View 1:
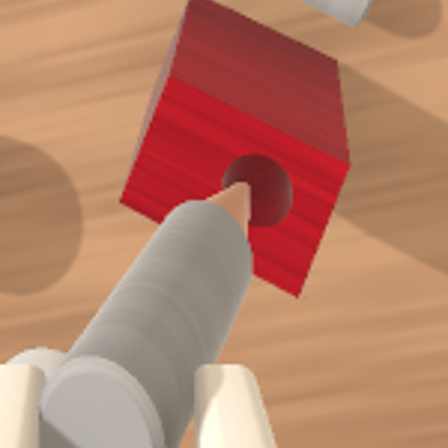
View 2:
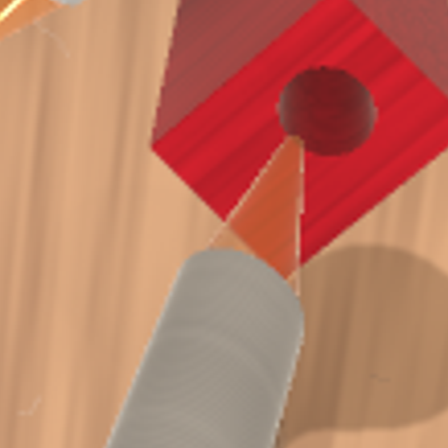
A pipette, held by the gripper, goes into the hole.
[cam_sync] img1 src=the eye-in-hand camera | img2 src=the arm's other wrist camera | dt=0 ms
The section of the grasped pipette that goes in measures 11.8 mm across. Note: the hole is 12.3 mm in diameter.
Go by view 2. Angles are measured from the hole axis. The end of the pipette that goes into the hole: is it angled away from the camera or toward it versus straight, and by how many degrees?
Toward the camera, 5°
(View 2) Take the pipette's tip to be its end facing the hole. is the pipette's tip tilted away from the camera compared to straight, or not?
no
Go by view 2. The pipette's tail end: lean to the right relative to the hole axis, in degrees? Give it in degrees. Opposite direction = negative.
-13
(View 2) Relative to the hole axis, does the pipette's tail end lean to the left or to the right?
left
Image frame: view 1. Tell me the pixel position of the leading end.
x=243, y=189
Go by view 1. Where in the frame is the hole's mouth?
x=257, y=190
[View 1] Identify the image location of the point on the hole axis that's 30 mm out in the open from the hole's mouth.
x=251, y=313
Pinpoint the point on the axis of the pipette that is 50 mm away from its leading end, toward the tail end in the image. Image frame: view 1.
x=151, y=347
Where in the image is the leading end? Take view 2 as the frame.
x=294, y=143
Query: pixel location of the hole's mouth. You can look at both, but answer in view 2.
x=326, y=111
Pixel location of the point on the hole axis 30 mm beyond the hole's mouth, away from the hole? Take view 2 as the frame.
x=330, y=284
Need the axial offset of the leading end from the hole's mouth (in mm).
6.0 mm
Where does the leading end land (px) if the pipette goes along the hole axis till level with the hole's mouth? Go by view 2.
x=295, y=114
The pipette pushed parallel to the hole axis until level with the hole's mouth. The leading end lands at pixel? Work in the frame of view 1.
x=244, y=169
